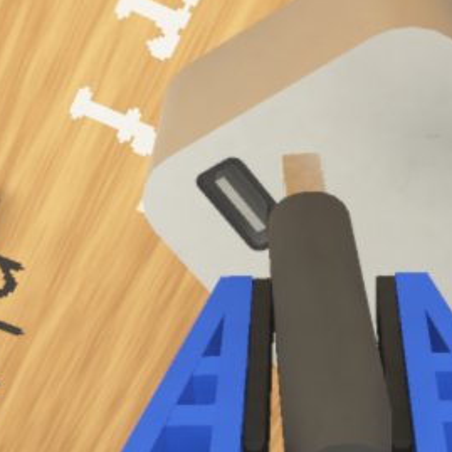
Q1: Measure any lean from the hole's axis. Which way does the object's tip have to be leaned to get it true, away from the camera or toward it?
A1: Toward

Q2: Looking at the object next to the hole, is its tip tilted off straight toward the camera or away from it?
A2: Its tip is tilted off away from the camera.

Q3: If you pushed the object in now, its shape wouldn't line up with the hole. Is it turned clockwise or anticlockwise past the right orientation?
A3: It's turned clockwise past it.

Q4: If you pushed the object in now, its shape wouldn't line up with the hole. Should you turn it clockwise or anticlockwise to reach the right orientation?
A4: Turn it anticlockwise.

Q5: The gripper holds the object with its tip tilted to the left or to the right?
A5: The tip is tilted to the left.

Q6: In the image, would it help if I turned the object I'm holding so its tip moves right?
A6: Yes

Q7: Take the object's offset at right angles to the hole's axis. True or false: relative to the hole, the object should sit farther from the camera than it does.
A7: True

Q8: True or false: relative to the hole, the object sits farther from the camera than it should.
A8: False

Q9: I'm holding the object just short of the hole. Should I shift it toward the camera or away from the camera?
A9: I should shift it away from the camera.

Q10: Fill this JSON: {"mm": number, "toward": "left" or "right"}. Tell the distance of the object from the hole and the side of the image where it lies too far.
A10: {"mm": 6.8, "toward": "right"}

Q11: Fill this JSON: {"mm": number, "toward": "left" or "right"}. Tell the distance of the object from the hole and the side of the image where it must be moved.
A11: {"mm": 6.8, "toward": "left"}

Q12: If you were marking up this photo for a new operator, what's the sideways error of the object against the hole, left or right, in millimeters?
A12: Right, 6.8 mm
